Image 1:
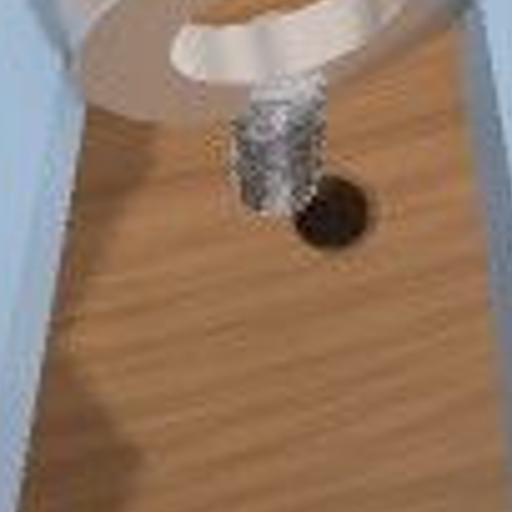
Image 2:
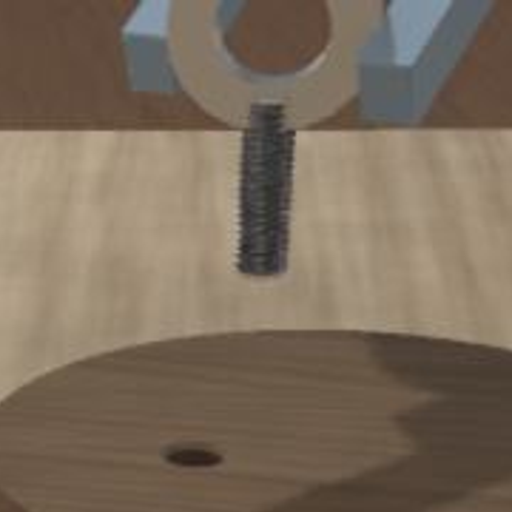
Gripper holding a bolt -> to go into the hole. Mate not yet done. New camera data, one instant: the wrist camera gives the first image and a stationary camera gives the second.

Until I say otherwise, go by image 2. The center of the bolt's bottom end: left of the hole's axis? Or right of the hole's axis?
right
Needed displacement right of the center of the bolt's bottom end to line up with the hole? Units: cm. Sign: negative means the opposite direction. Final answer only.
-0.84
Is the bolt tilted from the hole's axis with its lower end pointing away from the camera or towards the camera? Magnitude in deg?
4.3 degrees away
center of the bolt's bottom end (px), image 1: (275, 178)
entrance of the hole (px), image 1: (331, 210)
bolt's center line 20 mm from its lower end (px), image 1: (278, 95)
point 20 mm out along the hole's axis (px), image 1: (345, 162)
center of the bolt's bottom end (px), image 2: (261, 270)
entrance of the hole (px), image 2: (194, 454)
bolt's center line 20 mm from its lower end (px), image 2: (267, 141)
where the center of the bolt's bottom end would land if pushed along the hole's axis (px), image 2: (250, 453)
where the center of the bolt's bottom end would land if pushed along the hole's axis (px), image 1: (266, 246)
